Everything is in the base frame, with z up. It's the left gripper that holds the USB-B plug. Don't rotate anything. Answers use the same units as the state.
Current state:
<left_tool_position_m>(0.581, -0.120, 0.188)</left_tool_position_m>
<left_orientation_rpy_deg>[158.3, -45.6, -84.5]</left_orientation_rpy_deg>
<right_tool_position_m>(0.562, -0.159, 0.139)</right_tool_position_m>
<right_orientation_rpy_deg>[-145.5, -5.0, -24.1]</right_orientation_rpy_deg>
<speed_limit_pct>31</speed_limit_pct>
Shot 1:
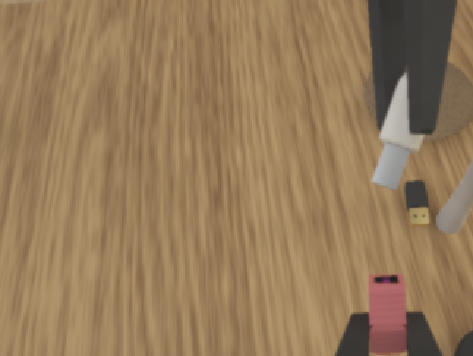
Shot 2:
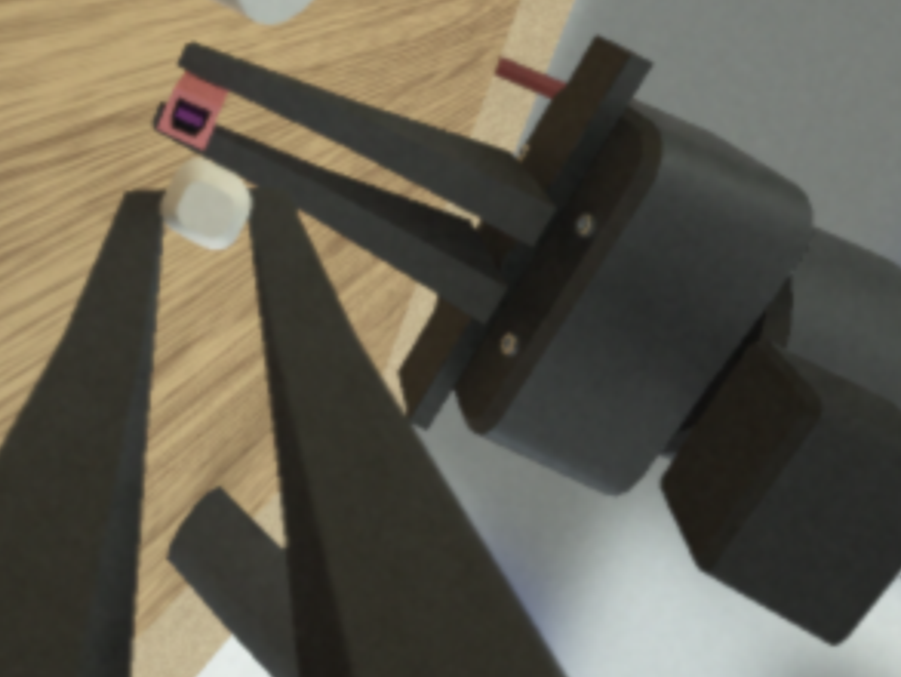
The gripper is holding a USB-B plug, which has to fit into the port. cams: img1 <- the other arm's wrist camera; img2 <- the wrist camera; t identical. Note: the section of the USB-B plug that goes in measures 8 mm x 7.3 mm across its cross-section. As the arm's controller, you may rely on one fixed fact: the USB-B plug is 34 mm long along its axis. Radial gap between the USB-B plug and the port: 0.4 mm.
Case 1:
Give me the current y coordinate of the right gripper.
-0.159
